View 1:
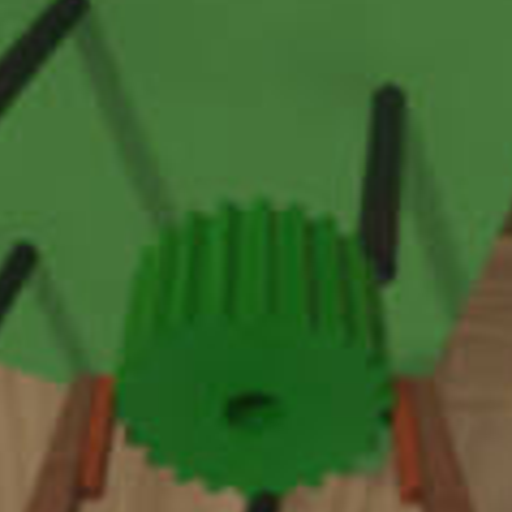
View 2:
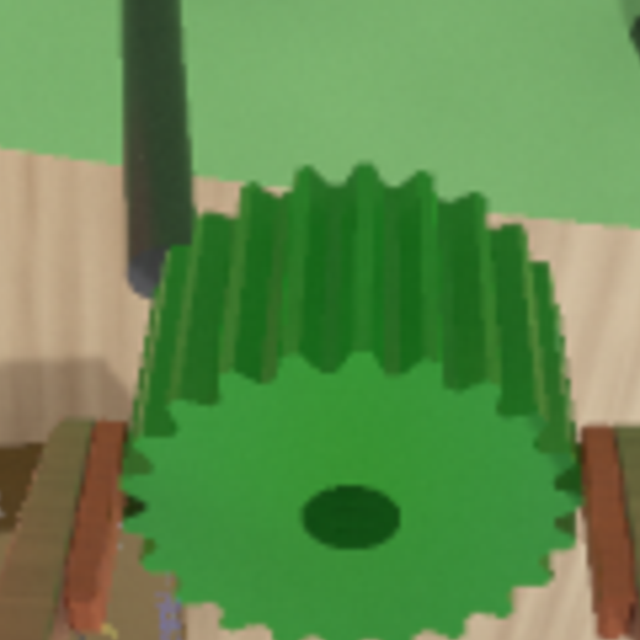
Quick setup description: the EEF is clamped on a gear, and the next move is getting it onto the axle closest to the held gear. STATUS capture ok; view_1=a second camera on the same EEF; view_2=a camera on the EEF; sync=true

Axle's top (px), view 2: (163, 274)
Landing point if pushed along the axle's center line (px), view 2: (343, 260)
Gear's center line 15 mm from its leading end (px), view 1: (254, 375)
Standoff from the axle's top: 8.1 mm
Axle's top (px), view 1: (374, 269)
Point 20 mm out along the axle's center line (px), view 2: (173, 448)
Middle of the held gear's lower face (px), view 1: (256, 297)
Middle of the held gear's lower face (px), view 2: (355, 325)

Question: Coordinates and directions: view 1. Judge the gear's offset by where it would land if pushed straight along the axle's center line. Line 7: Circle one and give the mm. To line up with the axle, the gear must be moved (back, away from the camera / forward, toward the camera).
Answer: Forward, toward the camera, 1.7 mm

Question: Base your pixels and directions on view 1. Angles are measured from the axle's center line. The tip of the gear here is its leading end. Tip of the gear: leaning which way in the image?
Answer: Left
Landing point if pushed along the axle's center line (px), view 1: (265, 262)
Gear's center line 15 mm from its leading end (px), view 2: (352, 456)
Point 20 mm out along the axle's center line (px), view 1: (365, 364)
